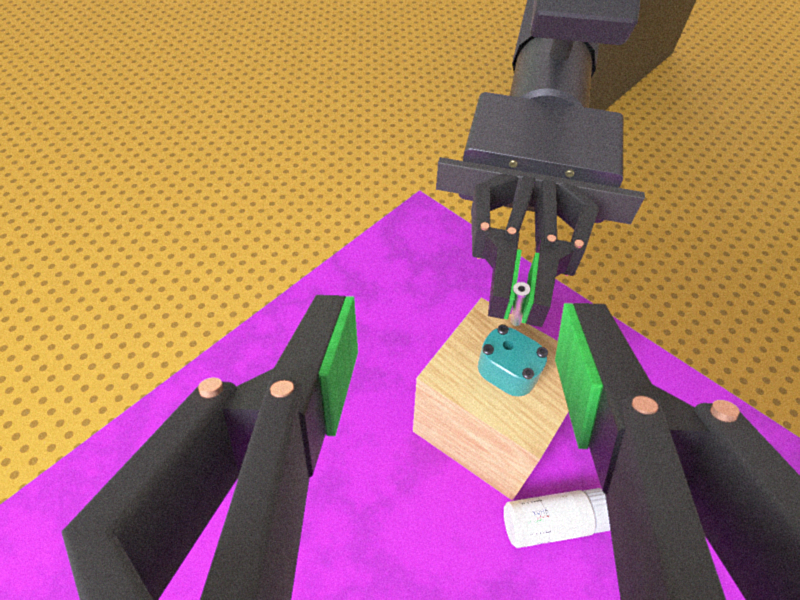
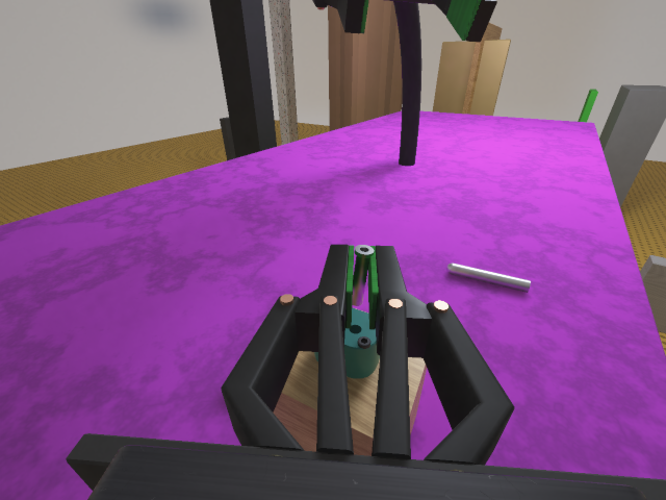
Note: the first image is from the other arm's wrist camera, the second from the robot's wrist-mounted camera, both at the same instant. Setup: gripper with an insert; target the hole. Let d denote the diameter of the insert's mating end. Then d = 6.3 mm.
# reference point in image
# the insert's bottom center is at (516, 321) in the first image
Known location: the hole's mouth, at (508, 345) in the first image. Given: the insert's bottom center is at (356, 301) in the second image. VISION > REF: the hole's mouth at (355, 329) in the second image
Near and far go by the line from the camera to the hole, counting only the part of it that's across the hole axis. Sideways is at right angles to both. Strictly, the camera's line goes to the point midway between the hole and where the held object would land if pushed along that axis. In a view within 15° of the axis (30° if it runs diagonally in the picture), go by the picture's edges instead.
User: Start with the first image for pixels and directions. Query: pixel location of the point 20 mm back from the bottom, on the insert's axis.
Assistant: (519, 300)
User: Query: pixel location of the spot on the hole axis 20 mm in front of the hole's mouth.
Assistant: (514, 327)
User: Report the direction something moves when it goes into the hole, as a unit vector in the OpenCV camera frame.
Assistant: [-0.02, 0.57, 0.82]
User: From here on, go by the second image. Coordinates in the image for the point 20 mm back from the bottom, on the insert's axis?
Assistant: (361, 268)
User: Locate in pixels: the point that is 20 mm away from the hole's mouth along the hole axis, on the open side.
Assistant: (356, 300)
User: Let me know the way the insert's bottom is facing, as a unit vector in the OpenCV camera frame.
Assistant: [-0.08, 0.86, 0.51]
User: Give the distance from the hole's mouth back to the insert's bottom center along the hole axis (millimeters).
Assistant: 21.7
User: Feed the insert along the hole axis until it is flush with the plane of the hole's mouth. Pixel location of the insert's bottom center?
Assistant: (354, 333)
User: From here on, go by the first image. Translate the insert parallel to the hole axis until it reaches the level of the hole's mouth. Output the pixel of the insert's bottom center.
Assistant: (509, 341)
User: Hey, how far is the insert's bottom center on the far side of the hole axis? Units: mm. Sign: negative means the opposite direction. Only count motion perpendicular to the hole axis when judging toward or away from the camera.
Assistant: +3.1
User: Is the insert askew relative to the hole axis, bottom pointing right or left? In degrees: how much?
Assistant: 5.0° right
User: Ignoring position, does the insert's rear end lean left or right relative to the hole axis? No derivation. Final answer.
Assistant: Left
